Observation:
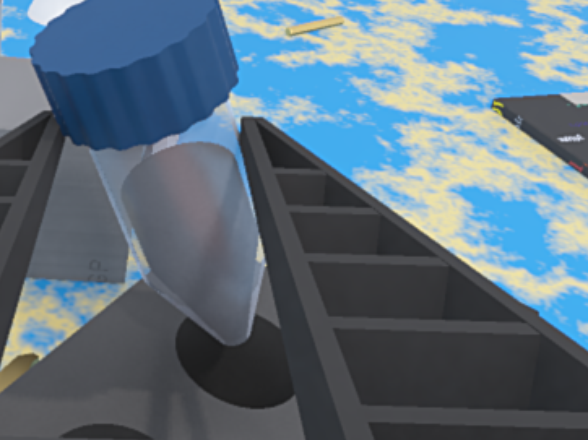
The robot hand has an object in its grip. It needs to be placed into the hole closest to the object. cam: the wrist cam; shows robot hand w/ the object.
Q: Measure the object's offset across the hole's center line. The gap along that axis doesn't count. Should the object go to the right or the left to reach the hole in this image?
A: The right
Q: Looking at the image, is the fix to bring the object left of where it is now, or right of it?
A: The fix is to bring it right.
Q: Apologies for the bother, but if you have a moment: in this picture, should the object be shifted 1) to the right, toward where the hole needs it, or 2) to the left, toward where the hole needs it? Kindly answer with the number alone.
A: 1
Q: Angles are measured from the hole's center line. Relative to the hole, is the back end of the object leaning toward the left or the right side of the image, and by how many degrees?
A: Toward the left side, 29 degrees
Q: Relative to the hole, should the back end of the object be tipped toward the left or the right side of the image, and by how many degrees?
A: Toward the right side, 29 degrees
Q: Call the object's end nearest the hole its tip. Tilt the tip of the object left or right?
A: Left
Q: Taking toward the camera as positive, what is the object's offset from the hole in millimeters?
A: -1.3 mm
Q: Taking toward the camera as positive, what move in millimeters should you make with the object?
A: 1.3 mm
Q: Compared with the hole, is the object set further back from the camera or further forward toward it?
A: Further back
